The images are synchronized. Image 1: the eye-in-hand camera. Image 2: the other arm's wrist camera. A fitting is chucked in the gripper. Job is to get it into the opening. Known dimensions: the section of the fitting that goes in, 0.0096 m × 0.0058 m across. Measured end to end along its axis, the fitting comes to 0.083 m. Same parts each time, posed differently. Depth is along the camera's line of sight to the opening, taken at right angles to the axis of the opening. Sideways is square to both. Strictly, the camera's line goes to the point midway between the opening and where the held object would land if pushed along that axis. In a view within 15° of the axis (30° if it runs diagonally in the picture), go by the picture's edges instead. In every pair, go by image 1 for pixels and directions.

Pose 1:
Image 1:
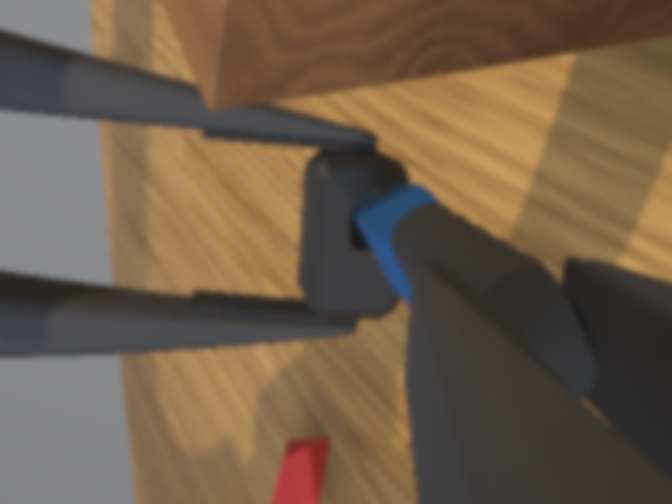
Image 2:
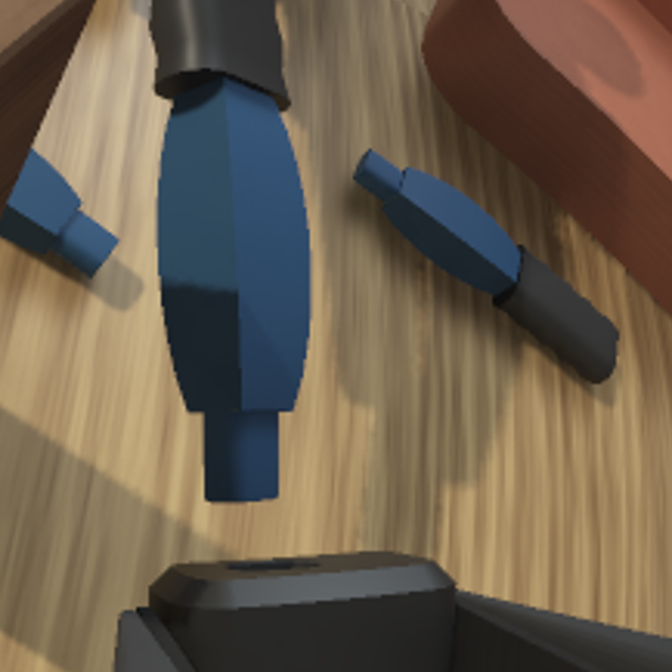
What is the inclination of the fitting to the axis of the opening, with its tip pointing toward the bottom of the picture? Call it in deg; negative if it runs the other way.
0
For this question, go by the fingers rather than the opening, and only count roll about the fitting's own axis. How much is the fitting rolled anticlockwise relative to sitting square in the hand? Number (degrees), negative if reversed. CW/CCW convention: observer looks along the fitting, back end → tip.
30
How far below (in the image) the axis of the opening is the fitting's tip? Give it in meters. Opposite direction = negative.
-0.0039
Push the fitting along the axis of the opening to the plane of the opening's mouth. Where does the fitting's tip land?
[367, 205]

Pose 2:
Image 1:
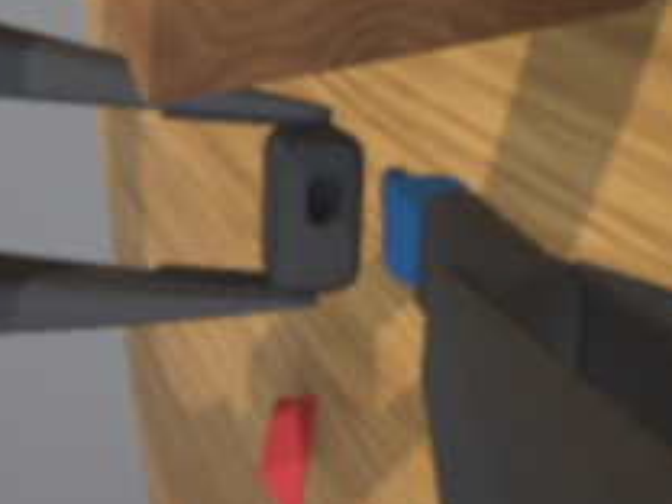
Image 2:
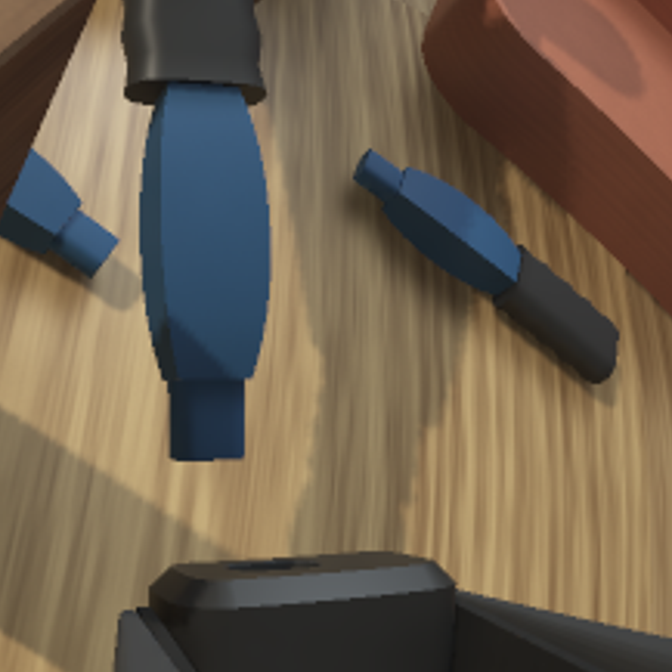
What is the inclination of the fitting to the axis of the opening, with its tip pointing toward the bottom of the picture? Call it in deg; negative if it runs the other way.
0
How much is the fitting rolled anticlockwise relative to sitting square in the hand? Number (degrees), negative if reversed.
0
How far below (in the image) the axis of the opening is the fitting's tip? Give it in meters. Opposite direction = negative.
-0.0042
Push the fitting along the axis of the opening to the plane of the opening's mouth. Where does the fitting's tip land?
[381, 179]

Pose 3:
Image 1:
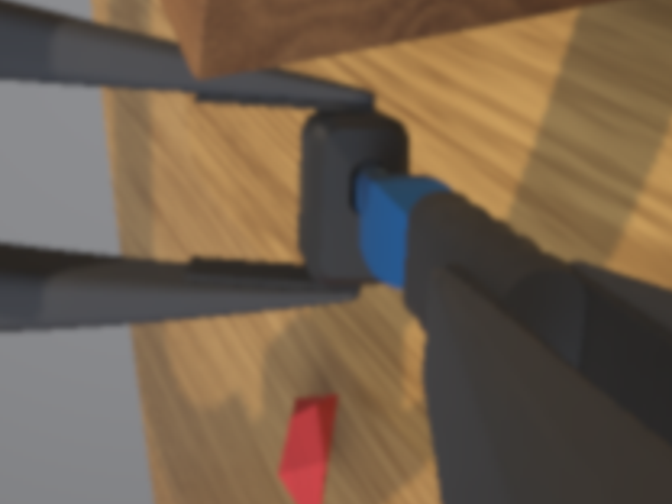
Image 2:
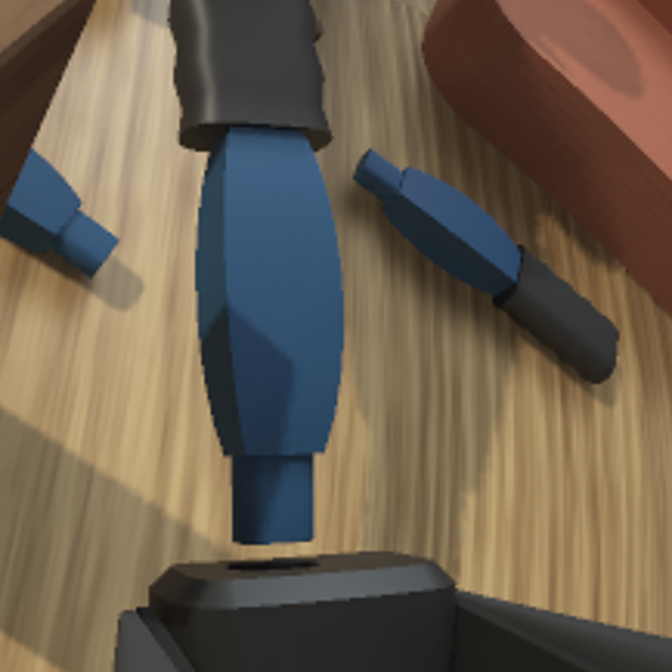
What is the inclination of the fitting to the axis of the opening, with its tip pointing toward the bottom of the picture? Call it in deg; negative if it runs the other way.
0
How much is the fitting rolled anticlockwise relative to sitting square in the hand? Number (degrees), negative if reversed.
0
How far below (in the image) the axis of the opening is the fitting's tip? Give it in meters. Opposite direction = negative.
0.0000
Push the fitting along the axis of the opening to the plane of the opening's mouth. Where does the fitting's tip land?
[368, 188]

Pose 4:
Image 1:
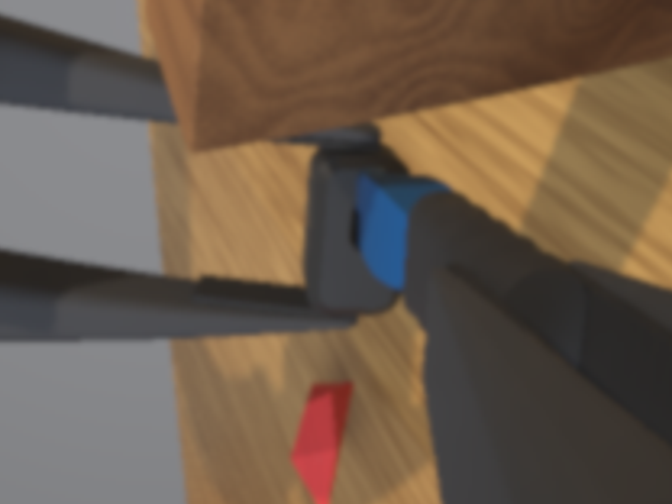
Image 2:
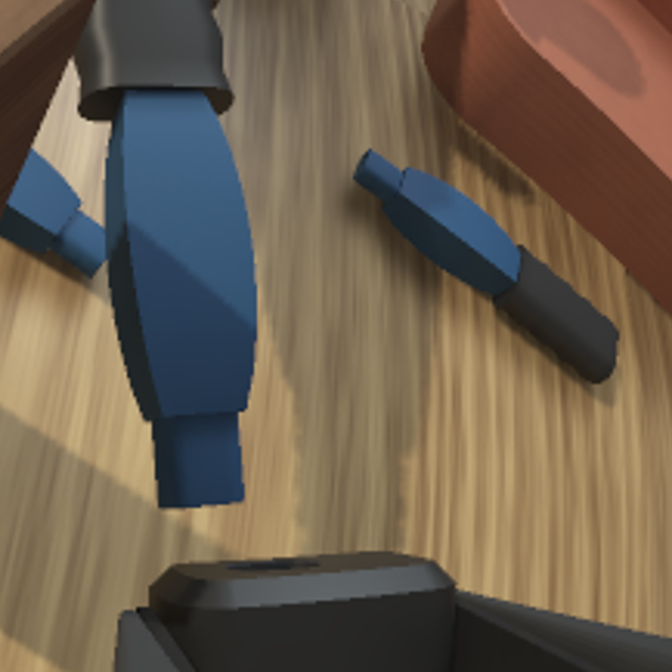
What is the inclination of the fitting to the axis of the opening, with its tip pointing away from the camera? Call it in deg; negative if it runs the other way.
1
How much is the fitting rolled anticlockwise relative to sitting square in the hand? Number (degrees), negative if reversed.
0
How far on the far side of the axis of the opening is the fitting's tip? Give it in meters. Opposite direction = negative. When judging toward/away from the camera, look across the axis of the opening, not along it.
-0.0082
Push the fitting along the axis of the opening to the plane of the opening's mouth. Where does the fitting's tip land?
[366, 182]

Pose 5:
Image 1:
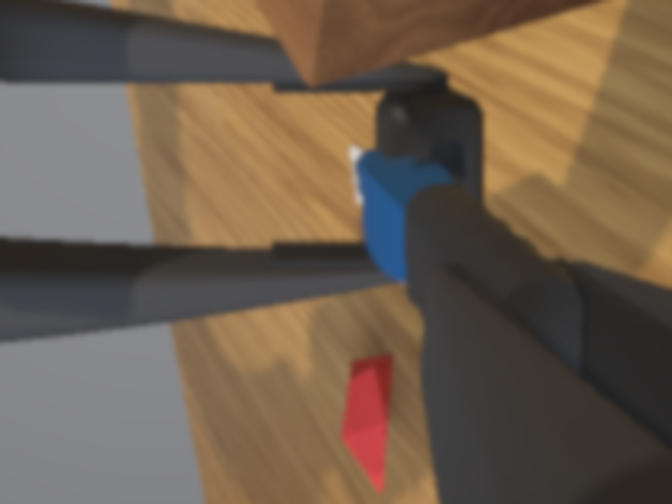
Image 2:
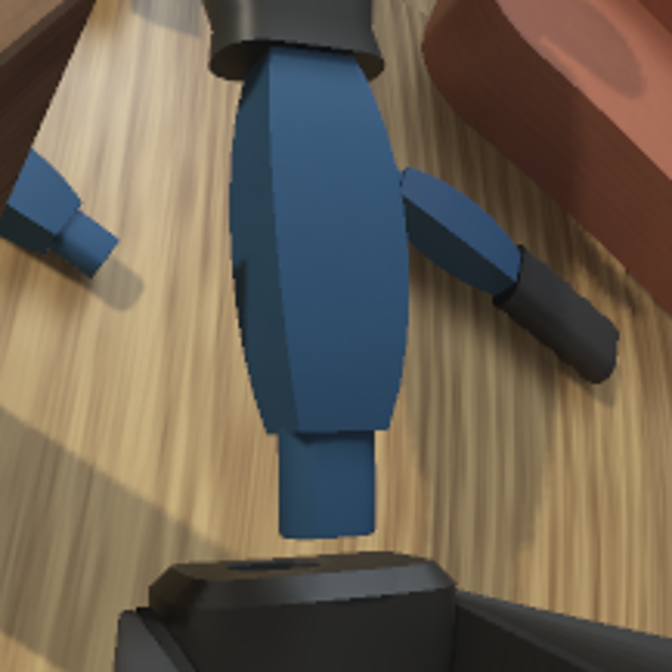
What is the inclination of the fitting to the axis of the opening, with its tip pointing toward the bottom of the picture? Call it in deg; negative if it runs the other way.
0
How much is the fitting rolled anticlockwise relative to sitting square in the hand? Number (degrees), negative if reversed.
6
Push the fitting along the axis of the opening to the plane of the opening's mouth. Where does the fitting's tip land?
[365, 168]
